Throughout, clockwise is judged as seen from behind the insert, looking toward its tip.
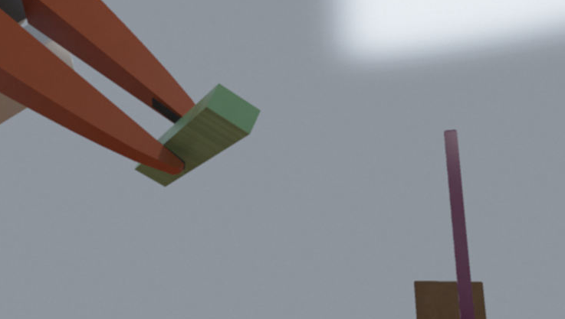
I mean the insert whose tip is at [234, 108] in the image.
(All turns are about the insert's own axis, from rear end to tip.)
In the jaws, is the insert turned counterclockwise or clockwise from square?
Clockwise
